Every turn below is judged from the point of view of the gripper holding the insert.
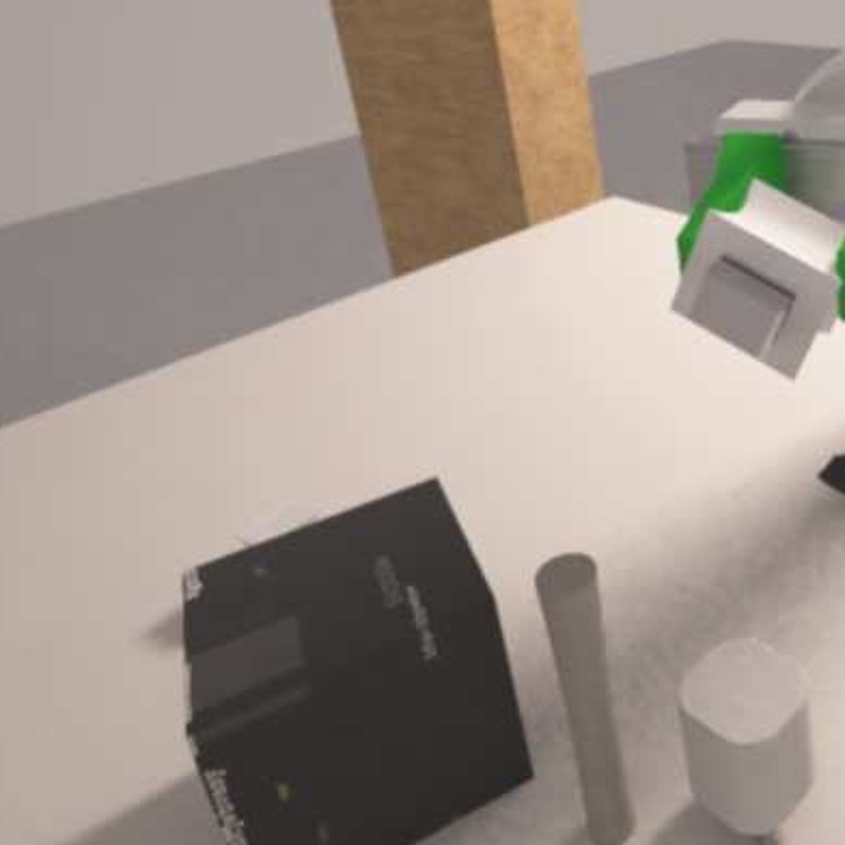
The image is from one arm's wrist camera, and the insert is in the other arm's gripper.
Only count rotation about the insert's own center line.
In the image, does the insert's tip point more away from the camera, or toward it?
Toward

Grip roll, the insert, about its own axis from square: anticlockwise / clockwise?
Anticlockwise

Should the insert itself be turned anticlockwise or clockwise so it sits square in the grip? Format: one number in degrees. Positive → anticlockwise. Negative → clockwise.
-25
